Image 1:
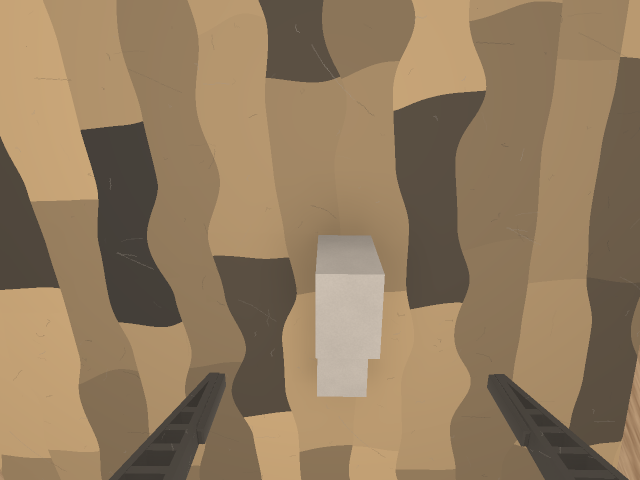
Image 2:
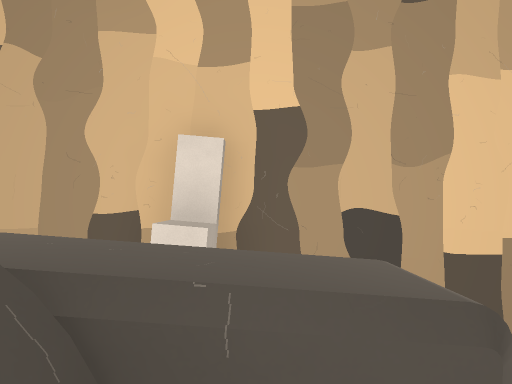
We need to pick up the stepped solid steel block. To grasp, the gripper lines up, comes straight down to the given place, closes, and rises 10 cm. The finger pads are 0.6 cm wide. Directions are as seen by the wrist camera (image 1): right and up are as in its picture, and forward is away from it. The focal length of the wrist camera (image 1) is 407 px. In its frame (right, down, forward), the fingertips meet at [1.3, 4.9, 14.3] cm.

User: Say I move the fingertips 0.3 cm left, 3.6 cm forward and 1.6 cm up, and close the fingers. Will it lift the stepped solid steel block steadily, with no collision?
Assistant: No.

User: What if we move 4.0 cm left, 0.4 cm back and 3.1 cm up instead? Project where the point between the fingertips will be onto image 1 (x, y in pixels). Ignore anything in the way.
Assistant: [239, 292]

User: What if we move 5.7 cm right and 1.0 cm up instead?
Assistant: [517, 351]

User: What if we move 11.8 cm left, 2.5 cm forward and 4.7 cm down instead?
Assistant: [65, 472]

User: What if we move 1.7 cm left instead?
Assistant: [306, 379]
